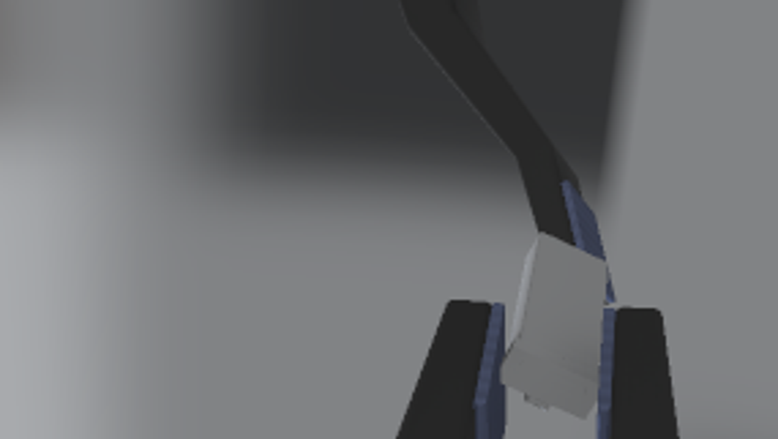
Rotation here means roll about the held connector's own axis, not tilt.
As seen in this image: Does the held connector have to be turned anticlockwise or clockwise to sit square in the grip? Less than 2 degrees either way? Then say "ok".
anticlockwise

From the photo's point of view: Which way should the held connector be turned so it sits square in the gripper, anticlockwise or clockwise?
anticlockwise
